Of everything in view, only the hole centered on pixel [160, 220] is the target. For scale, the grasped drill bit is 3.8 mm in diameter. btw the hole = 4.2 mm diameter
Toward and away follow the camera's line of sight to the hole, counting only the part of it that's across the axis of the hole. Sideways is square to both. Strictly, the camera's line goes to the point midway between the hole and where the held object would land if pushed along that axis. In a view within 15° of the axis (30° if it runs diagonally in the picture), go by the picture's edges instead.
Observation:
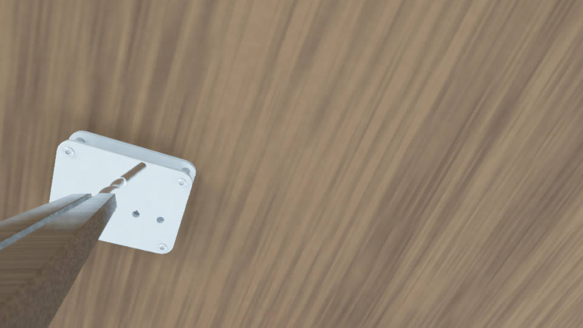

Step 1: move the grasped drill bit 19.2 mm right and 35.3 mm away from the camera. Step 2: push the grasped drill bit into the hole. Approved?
Not yet. Swing the grasped drill bit's tail end 9 degrees right and 5 degrees away from the camera, pivoting on its leading end. Then make that move, and push it straight in.
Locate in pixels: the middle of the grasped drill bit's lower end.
(142, 165)
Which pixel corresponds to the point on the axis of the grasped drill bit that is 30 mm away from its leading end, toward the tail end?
(113, 187)
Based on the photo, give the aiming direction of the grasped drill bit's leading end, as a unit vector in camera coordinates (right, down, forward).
[-0.01, -0.27, 0.96]
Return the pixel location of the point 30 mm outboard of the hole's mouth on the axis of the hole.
(146, 255)
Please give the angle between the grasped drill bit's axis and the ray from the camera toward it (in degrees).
26 degrees
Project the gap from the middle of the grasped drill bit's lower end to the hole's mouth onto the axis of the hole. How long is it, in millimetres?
15.2 mm
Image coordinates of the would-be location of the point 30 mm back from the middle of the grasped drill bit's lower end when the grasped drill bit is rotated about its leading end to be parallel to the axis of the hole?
(122, 198)
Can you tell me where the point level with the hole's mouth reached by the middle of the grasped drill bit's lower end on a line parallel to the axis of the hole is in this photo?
(150, 153)
